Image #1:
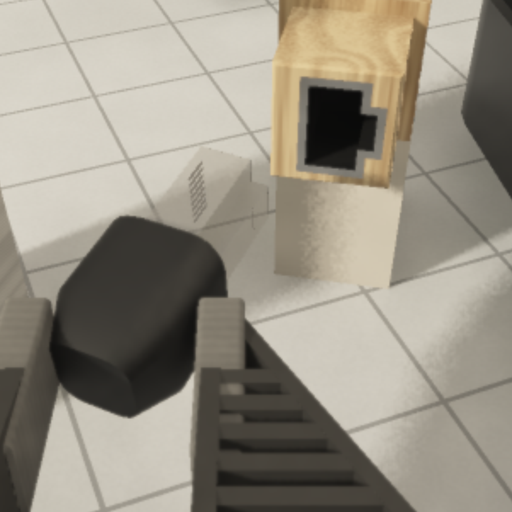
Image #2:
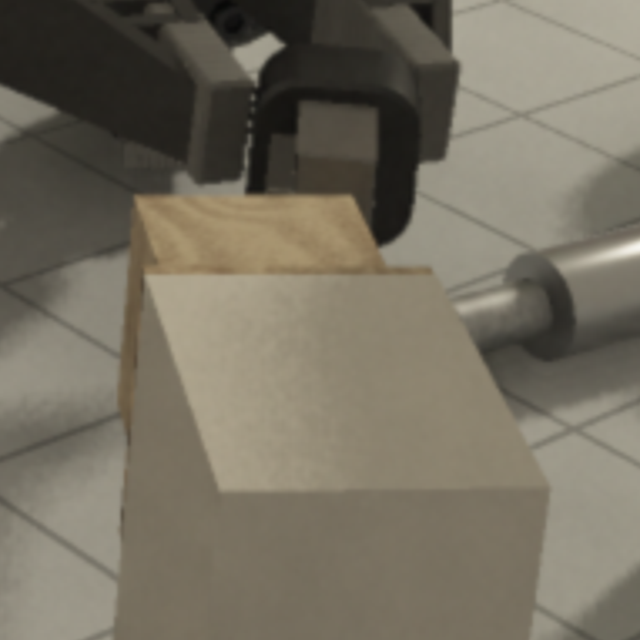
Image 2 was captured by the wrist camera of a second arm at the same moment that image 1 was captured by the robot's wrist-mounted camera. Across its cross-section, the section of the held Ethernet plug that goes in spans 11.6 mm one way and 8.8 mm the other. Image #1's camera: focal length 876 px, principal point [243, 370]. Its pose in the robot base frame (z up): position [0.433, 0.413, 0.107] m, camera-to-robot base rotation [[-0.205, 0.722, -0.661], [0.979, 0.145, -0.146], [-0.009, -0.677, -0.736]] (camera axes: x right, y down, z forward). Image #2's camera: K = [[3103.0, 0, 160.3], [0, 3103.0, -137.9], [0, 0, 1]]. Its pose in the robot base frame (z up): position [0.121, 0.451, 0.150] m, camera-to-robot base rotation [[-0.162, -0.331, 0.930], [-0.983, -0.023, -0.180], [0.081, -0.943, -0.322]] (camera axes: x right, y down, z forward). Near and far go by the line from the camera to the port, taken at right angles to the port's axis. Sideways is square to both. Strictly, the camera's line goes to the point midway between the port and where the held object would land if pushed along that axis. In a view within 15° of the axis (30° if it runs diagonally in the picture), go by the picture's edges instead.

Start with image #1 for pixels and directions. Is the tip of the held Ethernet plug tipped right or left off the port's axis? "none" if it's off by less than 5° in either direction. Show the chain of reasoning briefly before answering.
Tip at [229, 188]
30 mm back along its center line: [106, 363]
If it were straight, that would be at [166, 359]
The difference has a component of 59.2 px left
At about 9.57 px/mm, that's 59.2 / 9.57 = 6.2 mm
Its tail end leans asin(6.2 / 30) = 12° that way, so its tip points right
Answer: Right
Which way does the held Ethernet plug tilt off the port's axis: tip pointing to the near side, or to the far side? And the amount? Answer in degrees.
9° to the near side
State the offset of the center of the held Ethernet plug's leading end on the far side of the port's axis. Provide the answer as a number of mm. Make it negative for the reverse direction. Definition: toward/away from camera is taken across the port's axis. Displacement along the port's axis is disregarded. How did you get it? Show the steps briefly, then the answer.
Image #1: tip at [229, 188], port at [332, 129]
Image #2: tip at [330, 223], port at [232, 297]
Let g be the gap along the axis, d the offset away from image #1's camera, and s the offset to the right in image #1
s ≈ -10.5 mm
In image #1 it looks 9.9 mm out along the axis: 0.53 g + 0.84 d + 0.07 s = 9.9
In image #2 it looks 2.6 mm out along the axis: 0.49 g - 0.85 d + 0.17 s = 2.6
Solving: g = 14.8 mm, d = 3.3 mm
Answer: 3.3
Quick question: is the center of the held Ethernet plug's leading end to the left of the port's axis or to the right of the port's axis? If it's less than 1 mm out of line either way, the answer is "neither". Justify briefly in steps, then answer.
Tip at [229, 188], port at [332, 129]
Gap along the axis ≈ 14.6 mm
Pushed straight in, it lands at [252, 126]
Its miss has a component of 77.6 px left
Scale that way ≈ 7.42 px/mm
Offset = 77.6 / 7.42 = 10.5 mm
Answer: Left
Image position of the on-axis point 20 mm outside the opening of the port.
[309, 220]
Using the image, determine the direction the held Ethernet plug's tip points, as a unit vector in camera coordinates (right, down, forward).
[0.43, -0.73, 0.53]
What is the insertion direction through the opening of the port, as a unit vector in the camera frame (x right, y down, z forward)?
[0.21, -0.72, 0.66]
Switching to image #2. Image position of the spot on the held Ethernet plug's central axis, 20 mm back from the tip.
[333, 148]
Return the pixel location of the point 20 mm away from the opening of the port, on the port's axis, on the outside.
[188, 185]
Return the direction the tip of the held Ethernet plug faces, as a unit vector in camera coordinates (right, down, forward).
[-0.07, 0.22, -0.97]
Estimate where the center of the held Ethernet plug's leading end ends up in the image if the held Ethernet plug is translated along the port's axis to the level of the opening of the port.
[370, 306]
